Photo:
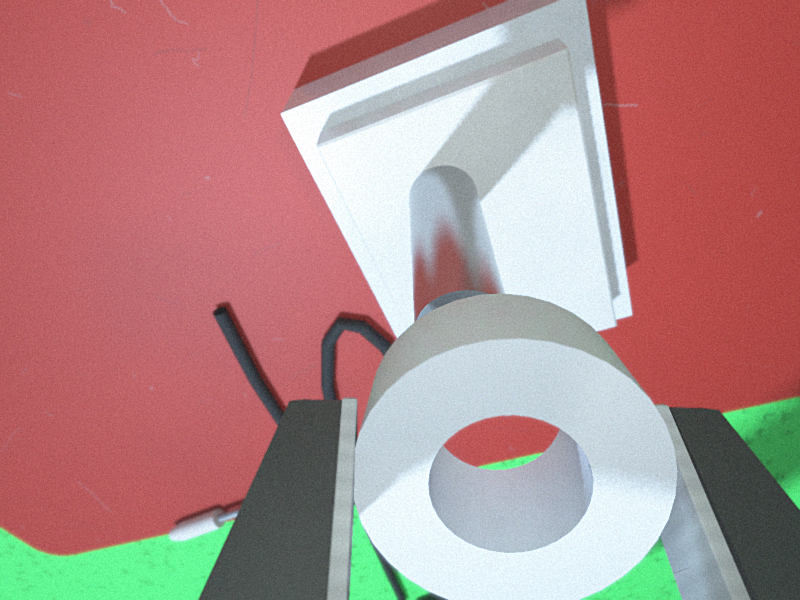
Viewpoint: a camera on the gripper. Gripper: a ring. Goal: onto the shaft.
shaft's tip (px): (463, 329)
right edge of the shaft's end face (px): (512, 321)
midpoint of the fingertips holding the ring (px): (500, 419)
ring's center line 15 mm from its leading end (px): (509, 484)
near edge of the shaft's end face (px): (456, 291)
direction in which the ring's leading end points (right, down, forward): [0.08, -0.30, 0.95]
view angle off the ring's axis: 30.4°
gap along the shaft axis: 20.9 mm
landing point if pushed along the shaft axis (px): (477, 316)
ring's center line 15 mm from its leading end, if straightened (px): (516, 517)
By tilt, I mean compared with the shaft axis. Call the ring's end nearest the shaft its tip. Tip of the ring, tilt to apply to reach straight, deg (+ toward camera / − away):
20.4°
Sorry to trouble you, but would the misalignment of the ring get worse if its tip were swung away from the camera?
Yes
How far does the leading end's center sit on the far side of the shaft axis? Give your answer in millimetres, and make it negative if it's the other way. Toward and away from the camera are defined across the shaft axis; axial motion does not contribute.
-2.3
